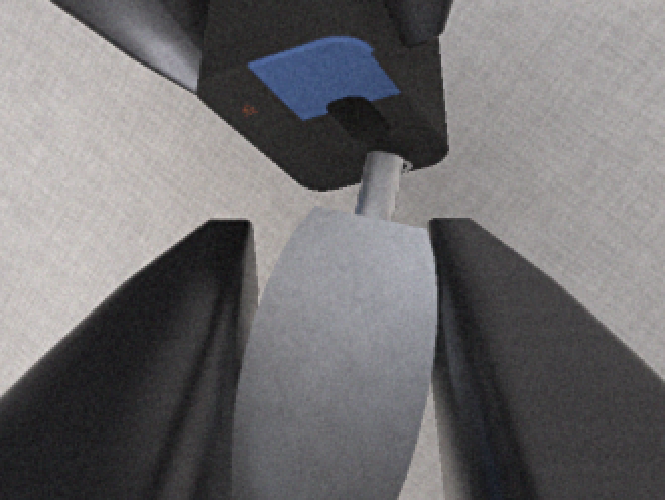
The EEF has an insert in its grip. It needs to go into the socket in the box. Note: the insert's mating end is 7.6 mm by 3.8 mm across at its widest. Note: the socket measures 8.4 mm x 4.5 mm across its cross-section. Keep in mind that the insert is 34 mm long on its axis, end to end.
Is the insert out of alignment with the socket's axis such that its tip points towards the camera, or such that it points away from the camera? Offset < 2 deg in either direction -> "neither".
towards
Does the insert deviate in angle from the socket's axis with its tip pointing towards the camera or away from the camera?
towards
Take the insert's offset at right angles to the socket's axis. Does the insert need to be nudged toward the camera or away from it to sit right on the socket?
Toward it
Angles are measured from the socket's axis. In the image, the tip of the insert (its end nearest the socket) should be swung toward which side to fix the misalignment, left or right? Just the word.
left
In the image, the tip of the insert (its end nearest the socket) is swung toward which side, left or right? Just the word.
right
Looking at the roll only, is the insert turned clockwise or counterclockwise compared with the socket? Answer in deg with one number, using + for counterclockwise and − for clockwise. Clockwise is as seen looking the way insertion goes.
-28
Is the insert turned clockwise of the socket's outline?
Yes.
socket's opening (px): [360, 119]
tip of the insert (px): [384, 166]
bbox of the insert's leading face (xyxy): [366, 150, 403, 181]
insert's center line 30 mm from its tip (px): [316, 484]
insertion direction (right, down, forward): [0.00, -0.81, 0.58]
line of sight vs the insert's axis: 68 deg
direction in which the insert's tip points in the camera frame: [0.22, -0.86, 0.47]
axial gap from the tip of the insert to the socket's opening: 2.2 mm
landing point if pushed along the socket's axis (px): [384, 148]
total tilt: 14 deg
